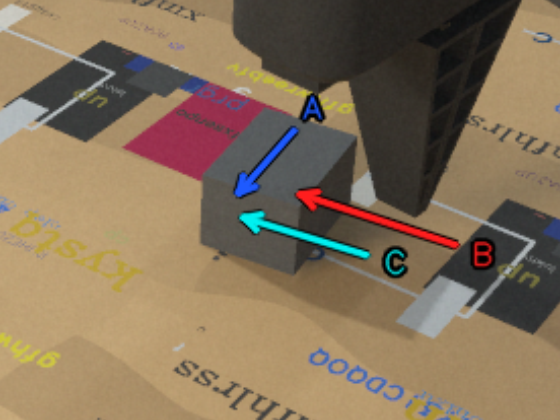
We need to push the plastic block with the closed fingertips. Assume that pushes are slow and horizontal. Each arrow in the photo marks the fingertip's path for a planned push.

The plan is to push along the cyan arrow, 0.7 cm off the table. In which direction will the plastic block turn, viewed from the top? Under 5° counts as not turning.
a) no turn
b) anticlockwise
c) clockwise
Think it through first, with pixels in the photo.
The push goes from [366, 255] to [243, 217].
In the photo, it goes mostly left.
The center of mass is at [278, 189]. Projected to the push's height, it's at [277, 203].
The push's line passes below the center of mass.
Pushing left, below the center of mass, turns it clockwise.
Answer: c
